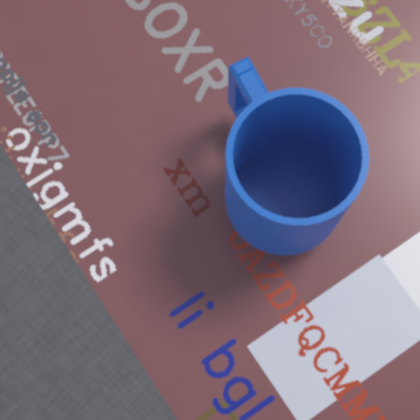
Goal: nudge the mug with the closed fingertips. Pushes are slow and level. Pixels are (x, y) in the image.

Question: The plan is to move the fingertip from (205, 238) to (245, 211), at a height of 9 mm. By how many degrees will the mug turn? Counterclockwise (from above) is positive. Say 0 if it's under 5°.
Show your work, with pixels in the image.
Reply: In the image, it goes mostly right.
The center of mass is at (283, 171). Projected to the push's height, it's at (280, 184).
The push's line passes through the center of mass.
Pushing right, through the center of mass, slides it with almost no turn.
Answer: 0
